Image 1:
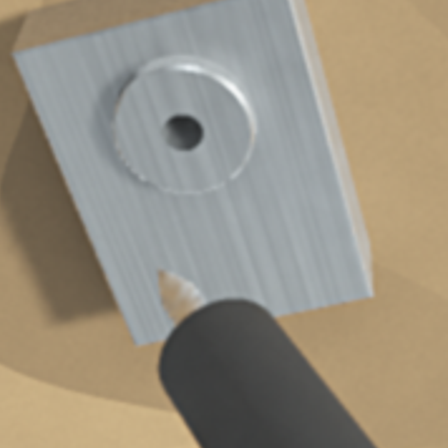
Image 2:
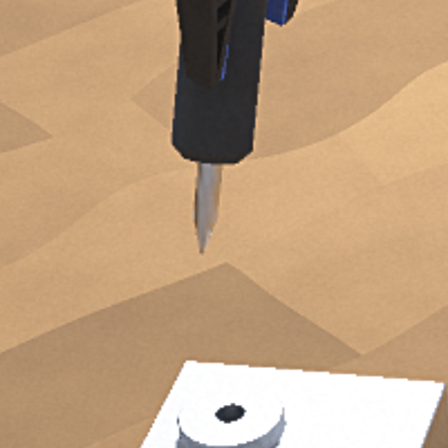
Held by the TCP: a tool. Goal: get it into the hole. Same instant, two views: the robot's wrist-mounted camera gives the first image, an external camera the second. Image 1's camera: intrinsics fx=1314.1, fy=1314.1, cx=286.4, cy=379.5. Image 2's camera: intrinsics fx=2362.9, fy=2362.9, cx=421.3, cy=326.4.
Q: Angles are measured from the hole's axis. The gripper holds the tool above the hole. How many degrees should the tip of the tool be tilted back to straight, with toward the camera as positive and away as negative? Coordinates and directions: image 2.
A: -21.1°
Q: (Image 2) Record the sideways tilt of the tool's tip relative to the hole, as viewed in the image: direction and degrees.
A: Left, 14.1°
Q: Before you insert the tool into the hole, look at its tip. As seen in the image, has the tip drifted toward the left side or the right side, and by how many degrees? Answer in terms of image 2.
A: The left side, 14.1 degrees
